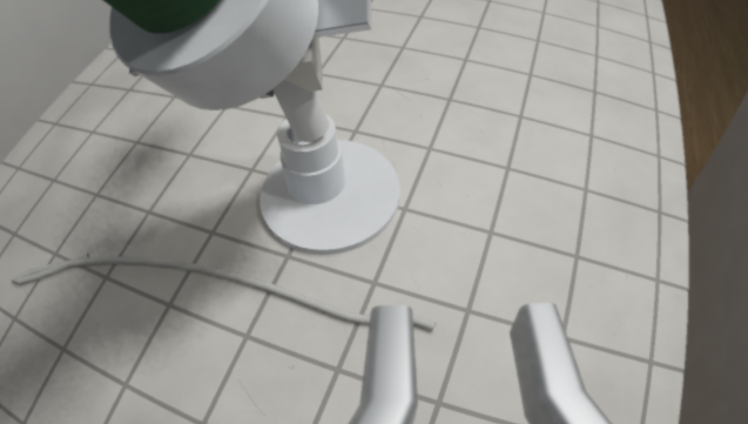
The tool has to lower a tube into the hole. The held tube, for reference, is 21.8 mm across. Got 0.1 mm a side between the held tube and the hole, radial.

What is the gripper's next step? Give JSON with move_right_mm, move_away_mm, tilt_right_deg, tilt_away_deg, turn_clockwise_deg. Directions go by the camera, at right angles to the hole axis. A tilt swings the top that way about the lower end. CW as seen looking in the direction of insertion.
{"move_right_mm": -3.6, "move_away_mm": 4.5, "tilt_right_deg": 10, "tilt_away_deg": -1, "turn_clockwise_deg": 0}
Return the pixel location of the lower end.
x=311, y=128
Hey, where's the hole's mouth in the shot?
x=306, y=130
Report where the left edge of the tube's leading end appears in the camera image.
x=294, y=134
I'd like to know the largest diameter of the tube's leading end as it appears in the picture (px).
37
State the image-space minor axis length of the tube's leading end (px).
24
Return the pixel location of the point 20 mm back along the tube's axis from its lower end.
x=301, y=104
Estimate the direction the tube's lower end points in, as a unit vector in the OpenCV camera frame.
[0.22, 0.52, 0.83]
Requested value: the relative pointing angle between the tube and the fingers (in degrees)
25
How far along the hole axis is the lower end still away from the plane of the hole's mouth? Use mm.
5 mm
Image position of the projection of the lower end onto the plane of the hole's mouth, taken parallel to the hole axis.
x=312, y=134
